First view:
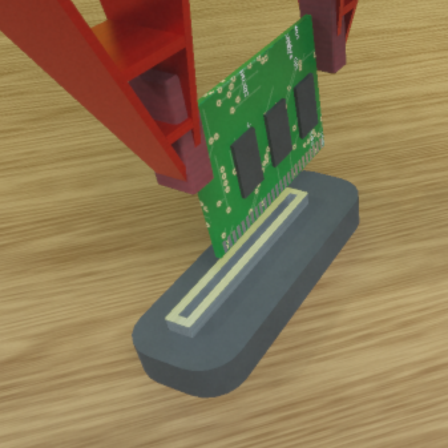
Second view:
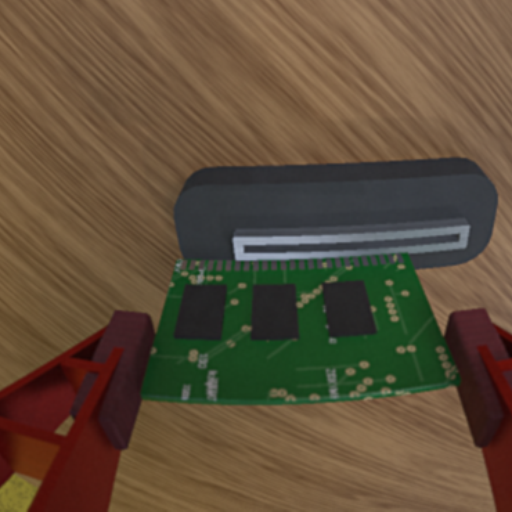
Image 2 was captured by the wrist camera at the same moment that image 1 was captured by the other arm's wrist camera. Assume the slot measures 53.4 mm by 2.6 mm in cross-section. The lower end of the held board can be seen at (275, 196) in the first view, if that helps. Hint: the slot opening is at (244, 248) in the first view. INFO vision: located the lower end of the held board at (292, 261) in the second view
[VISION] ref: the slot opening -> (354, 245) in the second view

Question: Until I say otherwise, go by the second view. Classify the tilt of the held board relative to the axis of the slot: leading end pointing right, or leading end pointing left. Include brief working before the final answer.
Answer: Leading end at (292, 261)
30 mm back along its center line: (300, 363)
If it were straight, that would be at (291, 363)
The difference has a component of 8.6 px right
At about 5.84 px/mm, that's 8.6 / 5.84 = 1.5 mm
Its tail end leans asin(1.5 / 30) = 3° that way, so its leading end points left
Answer: Left

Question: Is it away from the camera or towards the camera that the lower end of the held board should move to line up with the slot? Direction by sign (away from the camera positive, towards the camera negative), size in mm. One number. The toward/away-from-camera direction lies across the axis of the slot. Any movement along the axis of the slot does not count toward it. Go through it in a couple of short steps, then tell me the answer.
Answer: The second view: leading end at (292, 261), slot at (354, 245)
The first view: leading end at (275, 196), slot at (244, 248)
Let g be the gap along the axis, d the offset away from the second view's camera, and s the offset to the right in the second view
s ≈ -14.4 mm
In the second view it looks 1.1 mm out along the axis: 0.6 g + 0.8 d + 0.09 s = 1.1
In the first view it looks 10.7 mm across the axis (right is positive): -0.81 d - 0.58 s = 10.7
Solving: g = 7.9 mm, d = -2.9 mm
Answer: 2.9

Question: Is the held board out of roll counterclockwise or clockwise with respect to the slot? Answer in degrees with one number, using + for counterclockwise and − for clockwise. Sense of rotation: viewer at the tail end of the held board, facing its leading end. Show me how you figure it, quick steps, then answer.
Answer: Across its leading end, its midline runs from (180, 261) to (404, 254)
Matched to the slot, that would run from (180, 264) to (404, 251)
So it's rolled about 2° clockwise
Answer: -2
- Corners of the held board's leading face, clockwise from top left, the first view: (318, 145), (323, 147), (222, 257), (217, 255)
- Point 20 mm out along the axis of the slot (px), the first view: (231, 185)
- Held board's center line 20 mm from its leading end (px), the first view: (263, 131)
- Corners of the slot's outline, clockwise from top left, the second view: (242, 244), (460, 233), (459, 241), (243, 253)
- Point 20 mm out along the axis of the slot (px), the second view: (364, 301)
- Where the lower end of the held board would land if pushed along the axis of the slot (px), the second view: (293, 241)
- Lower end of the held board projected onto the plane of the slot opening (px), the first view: (278, 219)
